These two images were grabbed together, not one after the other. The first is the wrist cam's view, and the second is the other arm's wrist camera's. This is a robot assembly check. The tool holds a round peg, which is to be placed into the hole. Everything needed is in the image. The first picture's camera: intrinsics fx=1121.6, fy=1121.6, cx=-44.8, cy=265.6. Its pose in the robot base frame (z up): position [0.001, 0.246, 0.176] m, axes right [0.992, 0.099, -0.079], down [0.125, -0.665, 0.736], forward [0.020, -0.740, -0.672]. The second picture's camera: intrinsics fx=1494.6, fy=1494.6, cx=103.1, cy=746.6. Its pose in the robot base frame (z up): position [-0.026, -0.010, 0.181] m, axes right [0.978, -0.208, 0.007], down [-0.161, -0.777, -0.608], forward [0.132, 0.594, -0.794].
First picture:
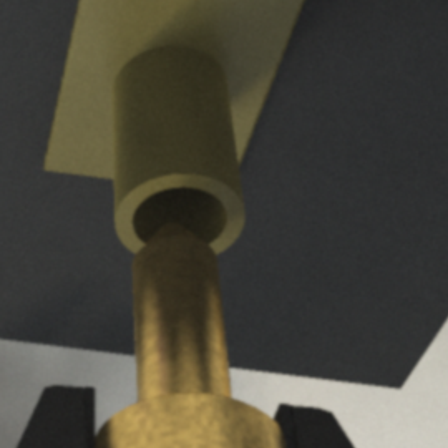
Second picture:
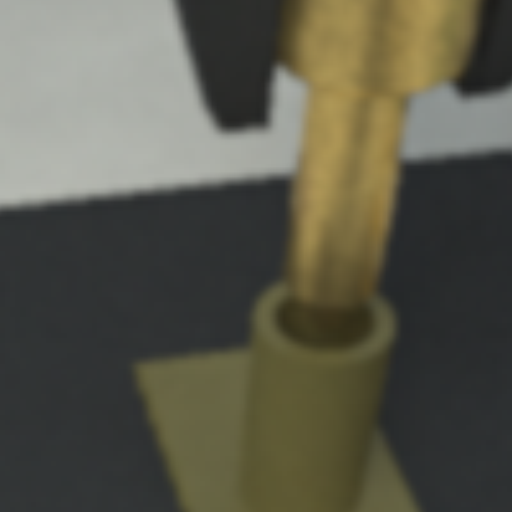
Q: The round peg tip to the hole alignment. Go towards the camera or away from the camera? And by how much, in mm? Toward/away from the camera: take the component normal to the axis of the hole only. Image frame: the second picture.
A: away, 2 mm
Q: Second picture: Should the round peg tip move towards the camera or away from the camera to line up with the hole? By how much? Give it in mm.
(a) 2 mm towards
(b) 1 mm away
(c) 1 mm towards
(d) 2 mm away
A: d
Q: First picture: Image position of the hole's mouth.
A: [179, 220]
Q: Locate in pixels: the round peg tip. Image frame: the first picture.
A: [172, 228]
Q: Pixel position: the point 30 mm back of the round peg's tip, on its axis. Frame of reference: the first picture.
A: [184, 405]
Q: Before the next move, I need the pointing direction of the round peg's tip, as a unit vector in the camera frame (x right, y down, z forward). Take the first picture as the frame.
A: [0.08, -0.74, 0.67]
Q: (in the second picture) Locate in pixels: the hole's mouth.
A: [324, 318]
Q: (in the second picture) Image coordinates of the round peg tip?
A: [323, 326]
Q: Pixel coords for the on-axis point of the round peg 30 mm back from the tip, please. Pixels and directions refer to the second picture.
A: [357, 97]
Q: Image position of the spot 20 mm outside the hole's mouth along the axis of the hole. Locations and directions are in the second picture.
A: [346, 174]
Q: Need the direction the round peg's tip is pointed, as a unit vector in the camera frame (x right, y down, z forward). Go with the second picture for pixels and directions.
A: [-0.01, 0.61, 0.79]
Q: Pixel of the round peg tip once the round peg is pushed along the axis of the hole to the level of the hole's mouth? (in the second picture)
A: [323, 327]
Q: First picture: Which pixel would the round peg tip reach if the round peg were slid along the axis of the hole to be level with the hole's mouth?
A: [172, 228]
